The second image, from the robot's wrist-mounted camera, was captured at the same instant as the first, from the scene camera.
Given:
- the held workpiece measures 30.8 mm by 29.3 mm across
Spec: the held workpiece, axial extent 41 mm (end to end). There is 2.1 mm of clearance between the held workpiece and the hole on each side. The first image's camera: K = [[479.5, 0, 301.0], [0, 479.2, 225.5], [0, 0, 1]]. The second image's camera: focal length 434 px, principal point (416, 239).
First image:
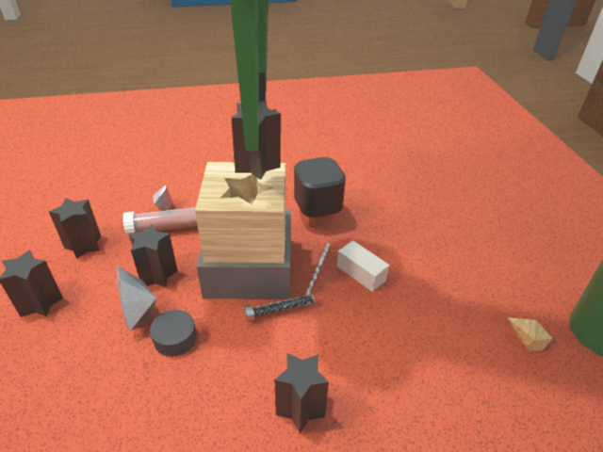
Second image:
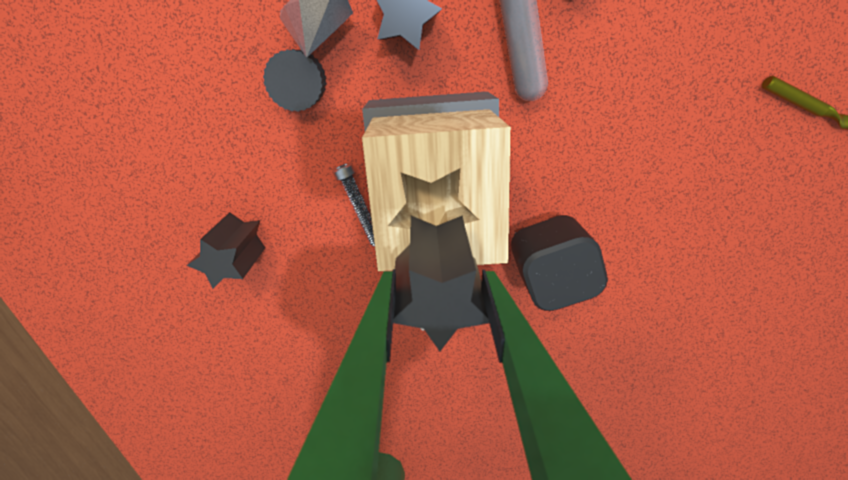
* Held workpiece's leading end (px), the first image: (256, 166)
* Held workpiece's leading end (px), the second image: (435, 247)
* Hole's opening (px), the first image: (245, 187)
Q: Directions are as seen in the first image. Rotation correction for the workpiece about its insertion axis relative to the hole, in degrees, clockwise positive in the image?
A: -4
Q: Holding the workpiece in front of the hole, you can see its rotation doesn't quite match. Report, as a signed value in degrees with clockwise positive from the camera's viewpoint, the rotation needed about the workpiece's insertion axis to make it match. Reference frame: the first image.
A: -4 degrees
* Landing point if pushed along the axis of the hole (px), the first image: (257, 188)
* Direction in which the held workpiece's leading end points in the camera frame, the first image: [-0.04, 0.74, 0.67]
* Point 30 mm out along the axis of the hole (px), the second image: (436, 238)
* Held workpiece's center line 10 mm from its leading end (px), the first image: (256, 153)
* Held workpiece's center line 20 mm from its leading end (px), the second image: (438, 273)
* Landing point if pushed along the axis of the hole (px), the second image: (433, 228)
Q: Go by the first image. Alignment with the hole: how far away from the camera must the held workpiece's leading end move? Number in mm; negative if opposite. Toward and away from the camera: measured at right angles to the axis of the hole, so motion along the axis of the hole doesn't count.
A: 1
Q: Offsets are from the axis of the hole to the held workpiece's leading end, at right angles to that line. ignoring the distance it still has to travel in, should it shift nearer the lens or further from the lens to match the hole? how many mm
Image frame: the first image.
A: further from the lens, 1 mm
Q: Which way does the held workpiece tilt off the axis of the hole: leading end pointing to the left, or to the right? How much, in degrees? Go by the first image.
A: 1° left
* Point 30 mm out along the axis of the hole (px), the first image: (242, 151)
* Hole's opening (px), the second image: (432, 208)
